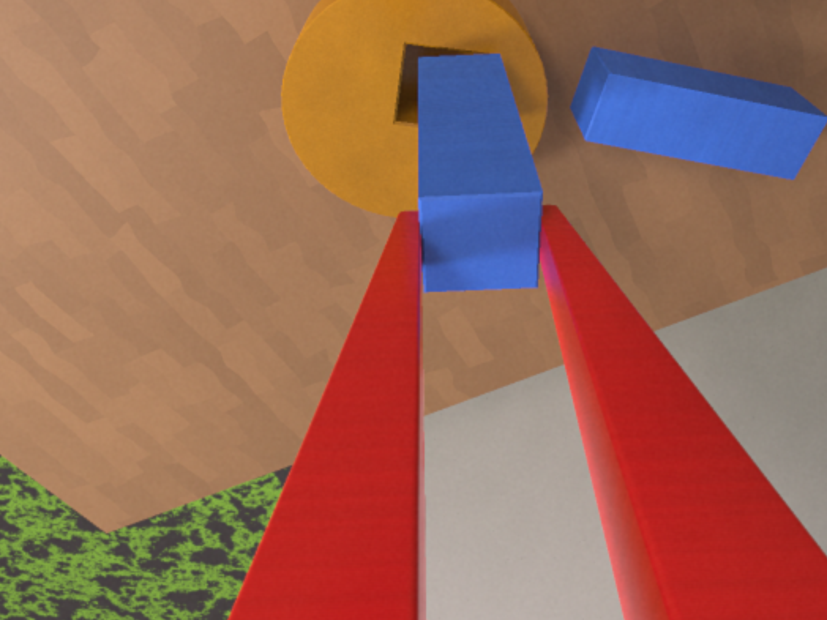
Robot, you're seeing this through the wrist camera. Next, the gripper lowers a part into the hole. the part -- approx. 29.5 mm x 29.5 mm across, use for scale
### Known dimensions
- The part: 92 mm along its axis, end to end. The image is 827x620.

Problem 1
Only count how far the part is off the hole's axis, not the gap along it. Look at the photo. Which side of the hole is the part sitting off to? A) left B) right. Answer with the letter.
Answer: B
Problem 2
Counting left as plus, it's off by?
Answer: -6.2 mm
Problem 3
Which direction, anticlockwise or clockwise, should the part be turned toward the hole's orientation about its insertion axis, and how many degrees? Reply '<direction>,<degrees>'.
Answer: clockwise,11
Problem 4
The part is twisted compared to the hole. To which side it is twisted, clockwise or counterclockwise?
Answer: Counterclockwise
